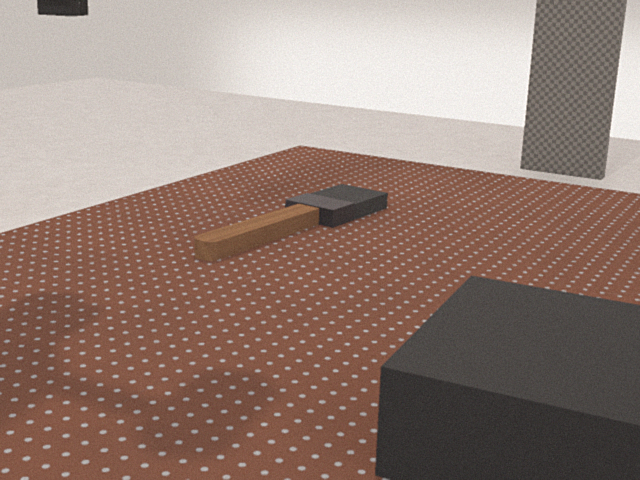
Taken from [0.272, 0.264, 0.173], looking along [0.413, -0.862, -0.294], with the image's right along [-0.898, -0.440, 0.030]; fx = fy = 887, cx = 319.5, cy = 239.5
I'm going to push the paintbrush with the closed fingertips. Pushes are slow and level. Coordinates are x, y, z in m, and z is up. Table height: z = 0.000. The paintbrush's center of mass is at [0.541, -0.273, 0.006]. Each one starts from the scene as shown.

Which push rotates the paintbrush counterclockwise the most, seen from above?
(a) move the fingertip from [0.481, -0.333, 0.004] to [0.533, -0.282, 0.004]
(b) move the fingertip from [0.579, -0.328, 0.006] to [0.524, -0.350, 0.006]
(a)

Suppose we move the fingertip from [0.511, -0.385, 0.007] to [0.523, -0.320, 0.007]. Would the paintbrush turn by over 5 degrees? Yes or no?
No
